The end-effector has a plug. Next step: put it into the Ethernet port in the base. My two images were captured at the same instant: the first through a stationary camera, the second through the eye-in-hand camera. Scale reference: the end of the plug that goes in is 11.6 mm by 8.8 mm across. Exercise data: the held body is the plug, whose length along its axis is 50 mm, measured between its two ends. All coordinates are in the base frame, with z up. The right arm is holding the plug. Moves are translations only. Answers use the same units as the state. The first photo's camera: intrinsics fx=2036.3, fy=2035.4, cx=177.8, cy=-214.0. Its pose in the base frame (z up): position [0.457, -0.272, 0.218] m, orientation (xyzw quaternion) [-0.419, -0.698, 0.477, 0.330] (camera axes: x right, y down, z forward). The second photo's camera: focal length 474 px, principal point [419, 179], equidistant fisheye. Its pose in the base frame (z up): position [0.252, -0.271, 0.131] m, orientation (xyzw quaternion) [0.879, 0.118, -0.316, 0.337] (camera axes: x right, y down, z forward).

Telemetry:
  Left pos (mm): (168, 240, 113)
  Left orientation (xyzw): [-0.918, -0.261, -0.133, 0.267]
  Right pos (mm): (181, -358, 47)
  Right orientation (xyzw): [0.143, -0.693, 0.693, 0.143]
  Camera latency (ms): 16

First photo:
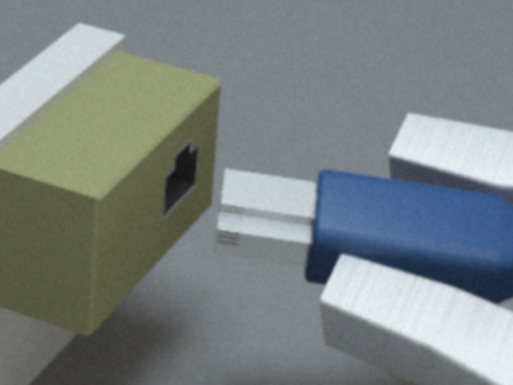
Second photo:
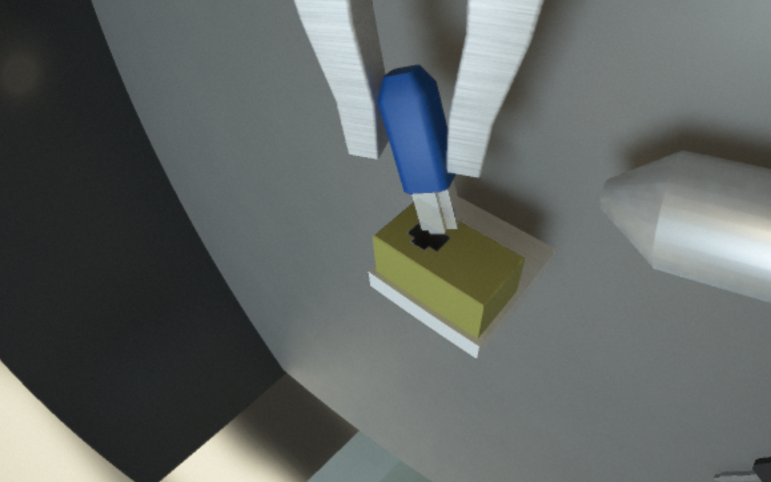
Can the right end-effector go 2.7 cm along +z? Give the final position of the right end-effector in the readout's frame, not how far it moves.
(181, -358, 74)
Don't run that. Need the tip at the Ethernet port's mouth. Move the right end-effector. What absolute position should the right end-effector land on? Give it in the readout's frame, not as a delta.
(176, -367, 47)
